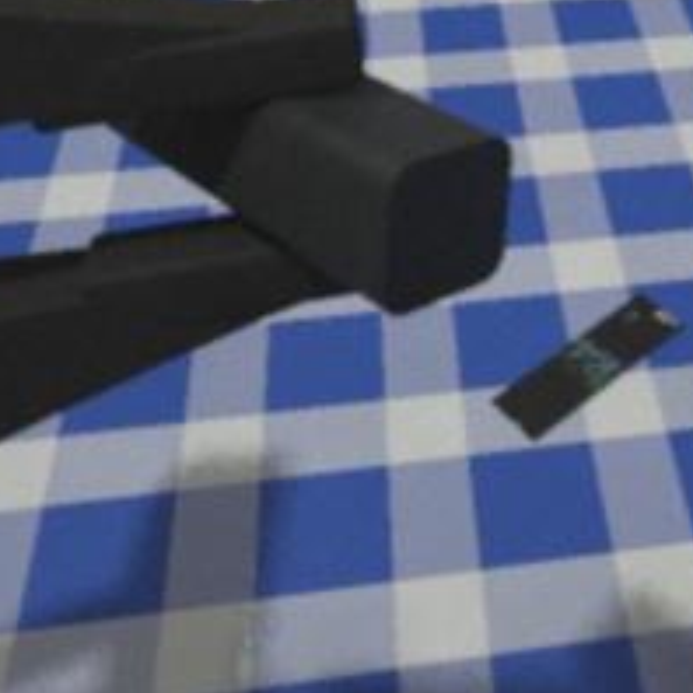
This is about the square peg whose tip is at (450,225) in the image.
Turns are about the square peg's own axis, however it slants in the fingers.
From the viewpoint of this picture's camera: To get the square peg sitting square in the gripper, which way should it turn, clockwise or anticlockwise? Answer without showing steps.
anticlockwise
